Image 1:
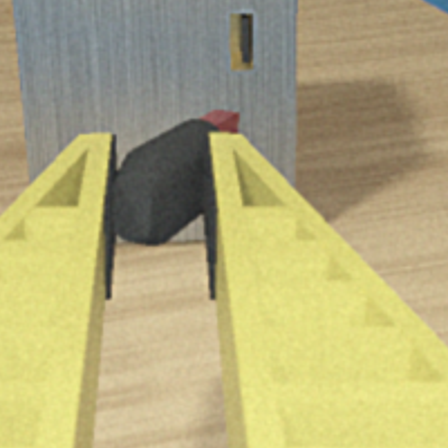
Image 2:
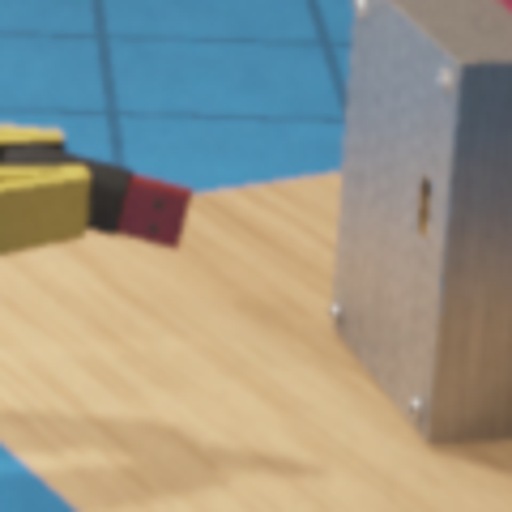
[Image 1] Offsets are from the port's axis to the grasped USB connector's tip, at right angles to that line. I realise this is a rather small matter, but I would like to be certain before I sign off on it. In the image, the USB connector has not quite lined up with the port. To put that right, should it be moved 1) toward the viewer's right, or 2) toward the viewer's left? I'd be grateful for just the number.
1

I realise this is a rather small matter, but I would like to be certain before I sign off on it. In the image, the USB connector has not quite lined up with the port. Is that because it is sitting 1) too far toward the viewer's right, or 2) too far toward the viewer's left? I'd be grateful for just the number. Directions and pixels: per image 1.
2

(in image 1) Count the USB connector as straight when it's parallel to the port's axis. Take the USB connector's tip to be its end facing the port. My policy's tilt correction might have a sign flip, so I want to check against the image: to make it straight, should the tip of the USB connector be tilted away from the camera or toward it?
The tip should be tilted toward the camera.

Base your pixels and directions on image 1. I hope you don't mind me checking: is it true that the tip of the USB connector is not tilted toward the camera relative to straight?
Yes

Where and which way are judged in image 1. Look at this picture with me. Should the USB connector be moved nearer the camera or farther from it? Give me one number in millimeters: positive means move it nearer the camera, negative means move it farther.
+1.7 mm

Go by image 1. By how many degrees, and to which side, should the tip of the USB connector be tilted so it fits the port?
20.5° to the left

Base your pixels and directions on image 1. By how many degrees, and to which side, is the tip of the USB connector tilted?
20.5° to the right
